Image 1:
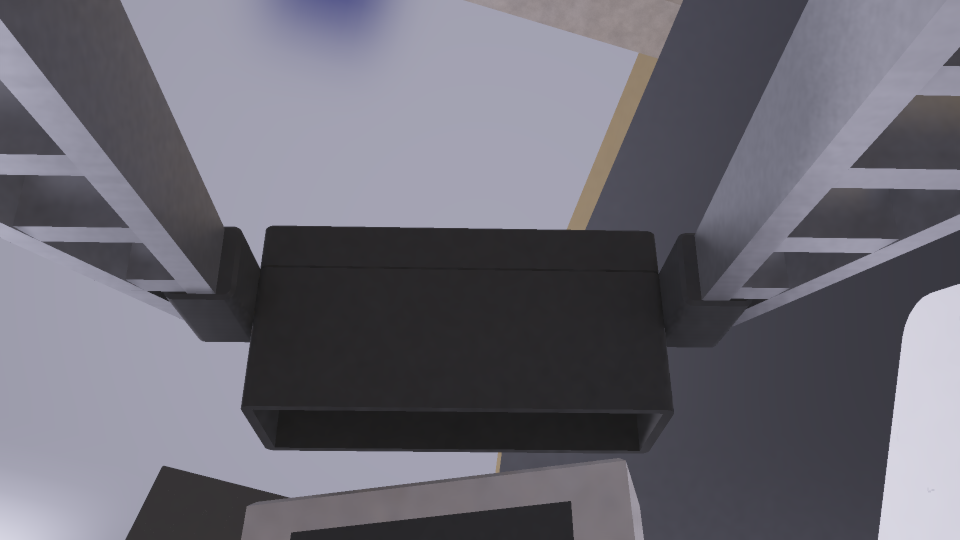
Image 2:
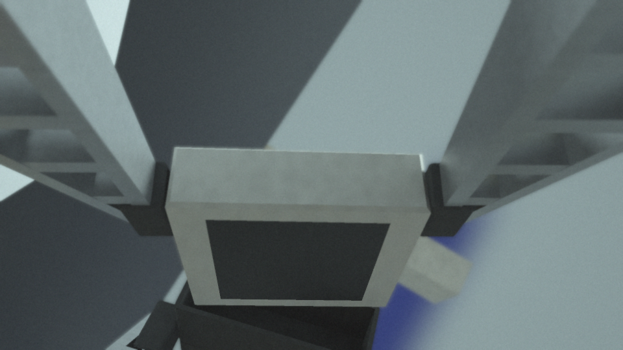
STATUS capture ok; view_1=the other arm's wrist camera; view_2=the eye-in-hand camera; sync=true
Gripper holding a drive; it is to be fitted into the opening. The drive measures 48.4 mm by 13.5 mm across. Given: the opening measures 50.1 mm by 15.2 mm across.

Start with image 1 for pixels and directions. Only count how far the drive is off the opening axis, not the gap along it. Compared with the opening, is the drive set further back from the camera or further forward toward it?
Further back
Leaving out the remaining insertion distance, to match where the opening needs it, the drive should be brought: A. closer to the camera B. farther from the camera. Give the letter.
A
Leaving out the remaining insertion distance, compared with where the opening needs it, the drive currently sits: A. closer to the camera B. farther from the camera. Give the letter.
B
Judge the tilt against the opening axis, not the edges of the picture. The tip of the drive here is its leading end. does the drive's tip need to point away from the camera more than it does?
no
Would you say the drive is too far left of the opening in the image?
Yes
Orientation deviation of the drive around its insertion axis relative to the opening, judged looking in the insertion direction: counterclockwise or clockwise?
counterclockwise
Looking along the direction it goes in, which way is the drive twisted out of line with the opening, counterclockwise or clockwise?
It's twisted 17° counterclockwise out of line.
